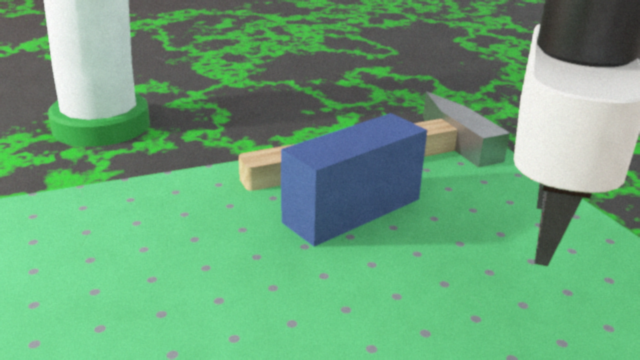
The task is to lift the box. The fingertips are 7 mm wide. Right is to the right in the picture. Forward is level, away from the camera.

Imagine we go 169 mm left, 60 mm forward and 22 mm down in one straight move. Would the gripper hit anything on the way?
Yes.
